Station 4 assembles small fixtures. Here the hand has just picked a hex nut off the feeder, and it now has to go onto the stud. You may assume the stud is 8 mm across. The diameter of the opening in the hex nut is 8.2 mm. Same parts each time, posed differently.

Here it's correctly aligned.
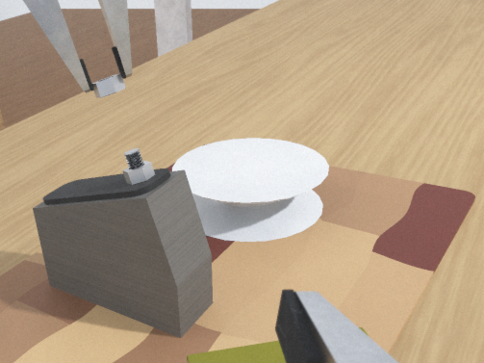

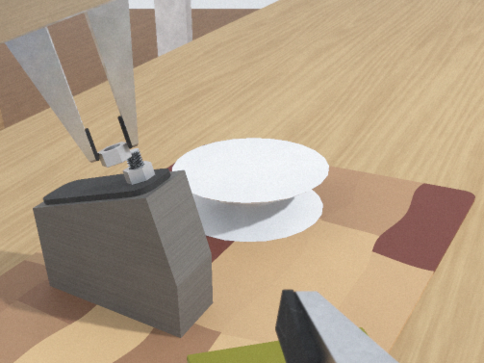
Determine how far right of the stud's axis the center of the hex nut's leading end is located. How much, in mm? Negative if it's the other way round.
-8

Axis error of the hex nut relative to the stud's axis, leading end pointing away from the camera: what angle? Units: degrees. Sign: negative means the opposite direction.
0

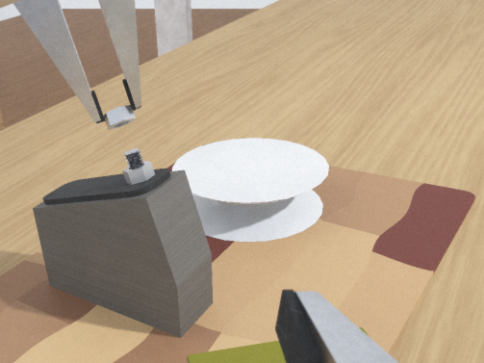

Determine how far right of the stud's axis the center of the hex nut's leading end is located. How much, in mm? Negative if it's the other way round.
0

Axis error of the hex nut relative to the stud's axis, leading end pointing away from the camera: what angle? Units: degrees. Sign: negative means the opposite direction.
-17

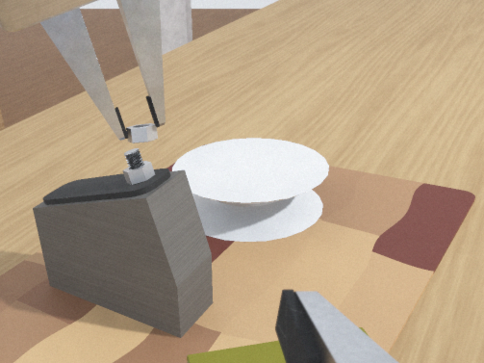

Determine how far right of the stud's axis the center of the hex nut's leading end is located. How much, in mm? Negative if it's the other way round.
7

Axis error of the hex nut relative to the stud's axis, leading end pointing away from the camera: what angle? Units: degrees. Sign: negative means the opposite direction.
-1

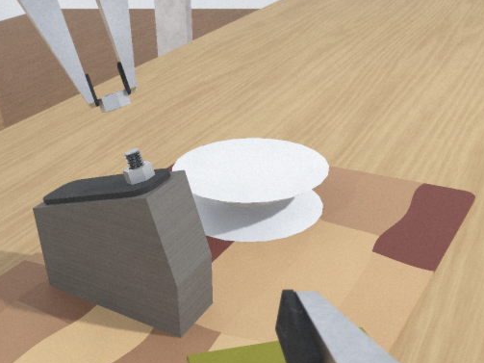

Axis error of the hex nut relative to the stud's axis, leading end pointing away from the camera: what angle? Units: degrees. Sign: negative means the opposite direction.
-3

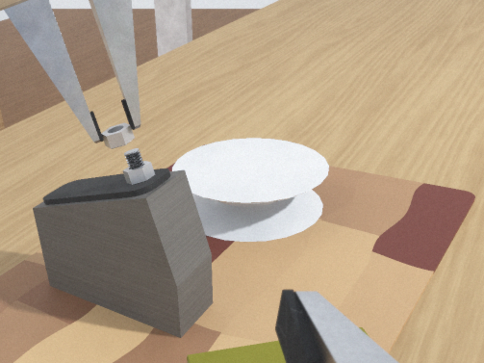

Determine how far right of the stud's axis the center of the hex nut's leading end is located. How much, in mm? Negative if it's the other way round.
-4

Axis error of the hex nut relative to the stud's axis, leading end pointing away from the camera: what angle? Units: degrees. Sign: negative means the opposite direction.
7

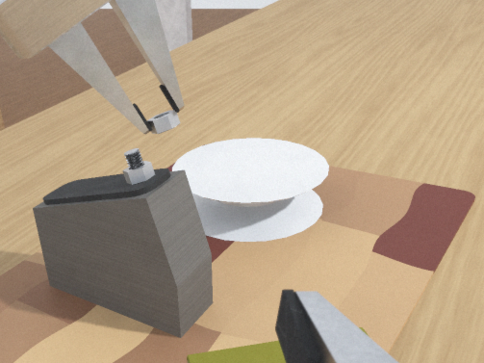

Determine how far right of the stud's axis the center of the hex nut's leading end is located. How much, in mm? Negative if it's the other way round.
19

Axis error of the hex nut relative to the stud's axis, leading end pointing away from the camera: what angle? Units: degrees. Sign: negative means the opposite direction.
0

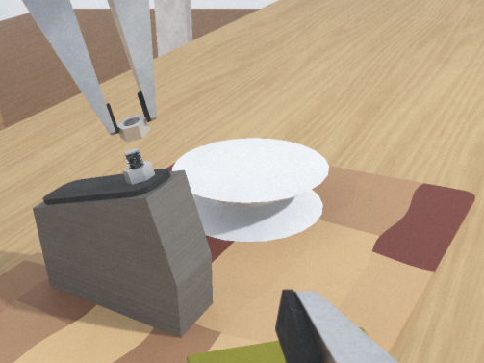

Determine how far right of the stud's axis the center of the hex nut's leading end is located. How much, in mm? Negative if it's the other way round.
5

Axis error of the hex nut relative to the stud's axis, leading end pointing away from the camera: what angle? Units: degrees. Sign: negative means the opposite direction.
14
